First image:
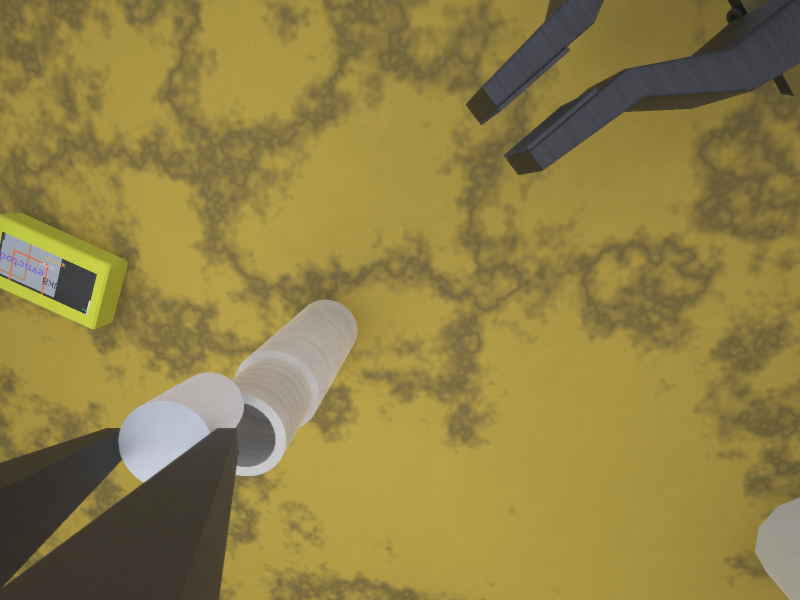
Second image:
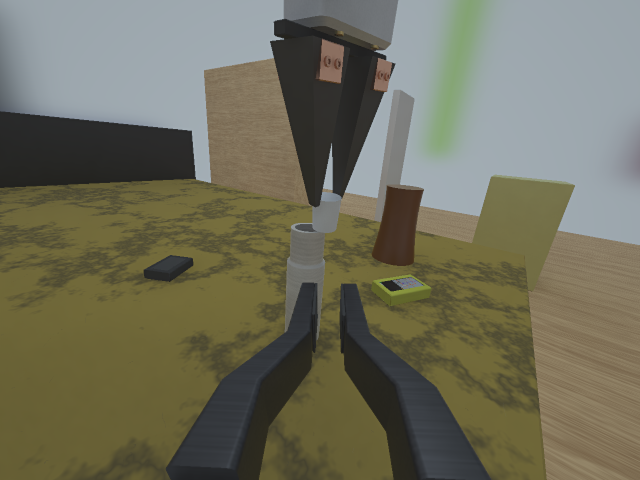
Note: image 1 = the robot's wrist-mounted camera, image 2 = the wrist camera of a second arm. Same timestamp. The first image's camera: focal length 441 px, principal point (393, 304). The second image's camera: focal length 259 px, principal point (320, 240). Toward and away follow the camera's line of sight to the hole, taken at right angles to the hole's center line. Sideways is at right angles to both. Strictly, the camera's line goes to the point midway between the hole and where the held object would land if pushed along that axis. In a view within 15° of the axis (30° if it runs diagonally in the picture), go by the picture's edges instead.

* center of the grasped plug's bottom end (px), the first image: (210, 404)
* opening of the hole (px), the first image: (240, 435)
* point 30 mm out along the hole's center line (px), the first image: (184, 503)
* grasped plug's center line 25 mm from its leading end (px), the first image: (167, 444)
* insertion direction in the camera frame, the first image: [0.10, -0.25, 0.96]
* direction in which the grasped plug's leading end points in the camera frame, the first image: [0.00, -0.15, 0.99]
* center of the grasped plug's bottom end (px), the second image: (324, 227)
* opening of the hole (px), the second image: (308, 227)
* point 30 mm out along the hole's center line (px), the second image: (310, 190)
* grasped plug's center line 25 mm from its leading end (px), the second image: (327, 197)
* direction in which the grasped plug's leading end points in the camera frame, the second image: [-0.08, 0.88, 0.46]
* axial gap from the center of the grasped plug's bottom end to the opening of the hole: 1.5 mm
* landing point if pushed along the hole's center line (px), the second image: (324, 229)
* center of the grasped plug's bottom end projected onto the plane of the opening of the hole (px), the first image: (213, 401)
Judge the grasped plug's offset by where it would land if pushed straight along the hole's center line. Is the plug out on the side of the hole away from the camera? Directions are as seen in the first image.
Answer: No
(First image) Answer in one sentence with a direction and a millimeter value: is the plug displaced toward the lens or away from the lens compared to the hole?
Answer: It is displaced 2.7 mm toward the lens.
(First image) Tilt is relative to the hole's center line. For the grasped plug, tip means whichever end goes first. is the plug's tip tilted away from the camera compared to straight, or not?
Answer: yes
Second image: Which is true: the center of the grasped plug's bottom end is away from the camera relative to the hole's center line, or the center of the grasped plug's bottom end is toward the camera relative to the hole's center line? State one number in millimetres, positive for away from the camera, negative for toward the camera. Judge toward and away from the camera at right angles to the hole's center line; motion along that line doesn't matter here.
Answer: -1.7
